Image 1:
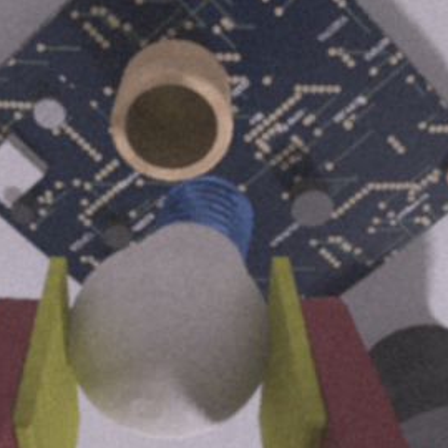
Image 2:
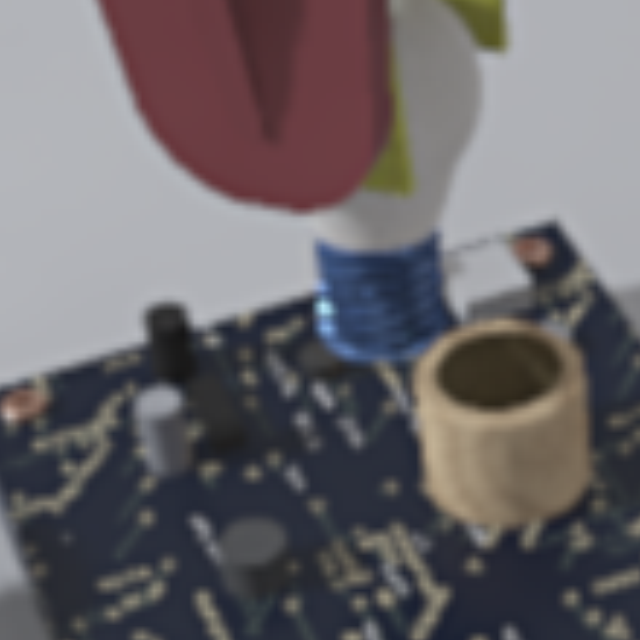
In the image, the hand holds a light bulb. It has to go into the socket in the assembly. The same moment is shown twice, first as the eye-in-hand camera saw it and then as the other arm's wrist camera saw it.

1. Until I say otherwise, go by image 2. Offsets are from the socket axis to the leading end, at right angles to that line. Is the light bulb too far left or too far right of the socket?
left
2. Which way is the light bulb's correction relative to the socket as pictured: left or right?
Right
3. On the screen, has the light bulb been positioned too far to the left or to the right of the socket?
It has been positioned too far to the left.
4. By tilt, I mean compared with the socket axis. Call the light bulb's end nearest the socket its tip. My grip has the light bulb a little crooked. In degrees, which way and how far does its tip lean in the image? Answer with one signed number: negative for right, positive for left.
3°
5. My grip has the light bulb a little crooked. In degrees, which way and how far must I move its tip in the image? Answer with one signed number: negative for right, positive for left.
-3°
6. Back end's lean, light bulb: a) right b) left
a
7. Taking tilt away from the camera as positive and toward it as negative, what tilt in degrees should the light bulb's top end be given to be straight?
-8°
